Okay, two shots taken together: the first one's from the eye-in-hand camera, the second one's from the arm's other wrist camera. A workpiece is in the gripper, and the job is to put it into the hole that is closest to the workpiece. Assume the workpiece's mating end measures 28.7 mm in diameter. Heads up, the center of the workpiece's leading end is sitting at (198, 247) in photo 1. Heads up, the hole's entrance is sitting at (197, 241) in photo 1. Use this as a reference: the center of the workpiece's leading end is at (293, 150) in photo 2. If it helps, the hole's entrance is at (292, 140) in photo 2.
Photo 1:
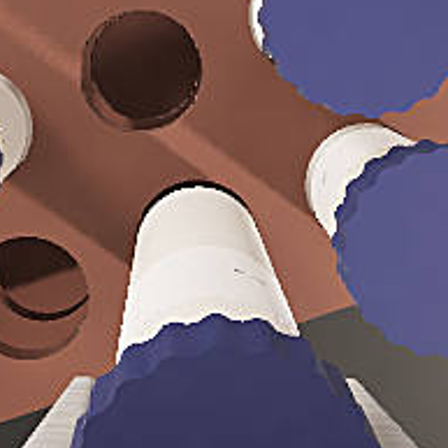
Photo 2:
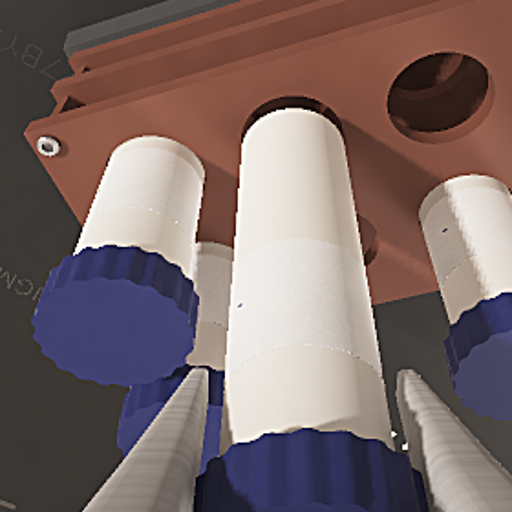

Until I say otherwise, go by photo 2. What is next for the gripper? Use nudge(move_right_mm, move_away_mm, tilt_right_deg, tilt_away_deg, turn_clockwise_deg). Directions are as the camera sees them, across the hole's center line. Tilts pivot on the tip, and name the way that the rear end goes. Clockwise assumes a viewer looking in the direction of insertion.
nudge(0.0, 0.0, 0, 0, 0)
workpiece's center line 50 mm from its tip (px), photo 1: (207, 329)
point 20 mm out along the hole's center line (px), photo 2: (294, 183)
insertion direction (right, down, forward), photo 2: [0.00, -0.50, 0.87]
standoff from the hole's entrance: 4.9 mm
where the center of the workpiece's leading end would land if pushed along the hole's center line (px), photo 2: (292, 140)
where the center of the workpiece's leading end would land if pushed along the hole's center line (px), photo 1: (197, 241)
